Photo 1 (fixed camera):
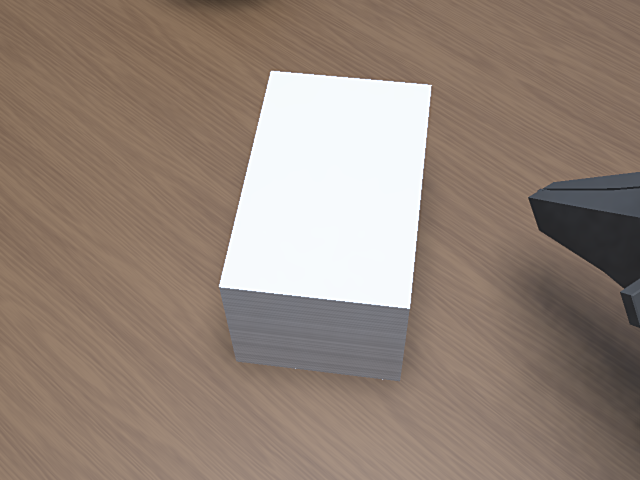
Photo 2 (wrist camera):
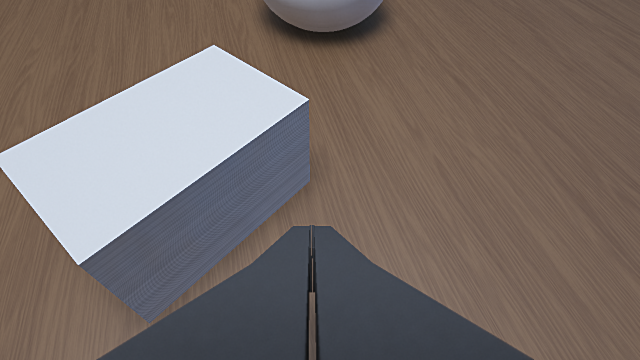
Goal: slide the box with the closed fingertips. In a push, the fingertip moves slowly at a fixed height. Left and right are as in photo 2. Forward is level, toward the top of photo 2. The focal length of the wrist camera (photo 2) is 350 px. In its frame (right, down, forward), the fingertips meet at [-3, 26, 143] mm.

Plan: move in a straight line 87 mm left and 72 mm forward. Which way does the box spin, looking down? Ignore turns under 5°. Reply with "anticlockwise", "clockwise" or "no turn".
no turn
